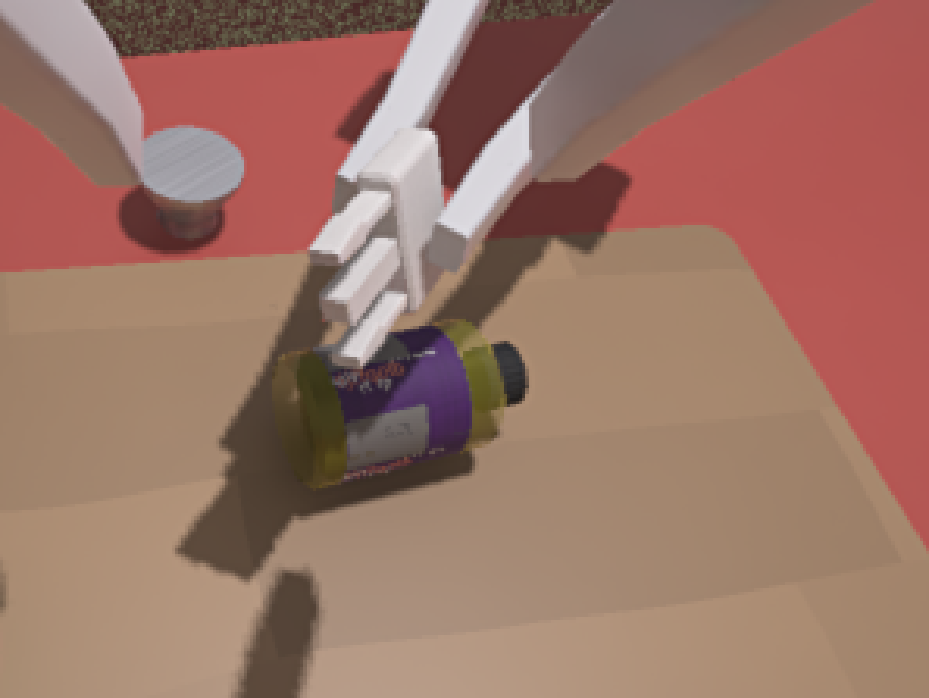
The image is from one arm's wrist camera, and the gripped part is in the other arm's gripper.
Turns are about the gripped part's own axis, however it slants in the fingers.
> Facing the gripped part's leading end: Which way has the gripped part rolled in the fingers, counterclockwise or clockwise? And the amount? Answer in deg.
Counterclockwise, 23°
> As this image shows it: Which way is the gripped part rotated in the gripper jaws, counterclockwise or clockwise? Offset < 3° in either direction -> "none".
Counterclockwise
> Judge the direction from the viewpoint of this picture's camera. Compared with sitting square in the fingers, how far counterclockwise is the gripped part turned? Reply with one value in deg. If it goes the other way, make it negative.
+23
